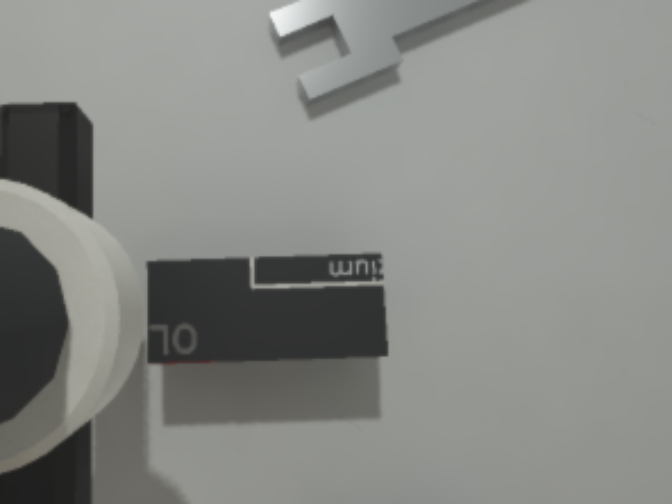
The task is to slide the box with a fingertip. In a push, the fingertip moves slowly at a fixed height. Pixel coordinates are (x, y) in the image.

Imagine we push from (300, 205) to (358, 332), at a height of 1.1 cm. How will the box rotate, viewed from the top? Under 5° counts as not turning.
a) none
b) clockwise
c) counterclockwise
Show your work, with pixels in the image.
In the image, it goes mostly down.
The center of mass is at (264, 307).
The push's line passes right of the center of mass.
Pushing down, right of the center of mass, turns it clockwise.
Answer: b
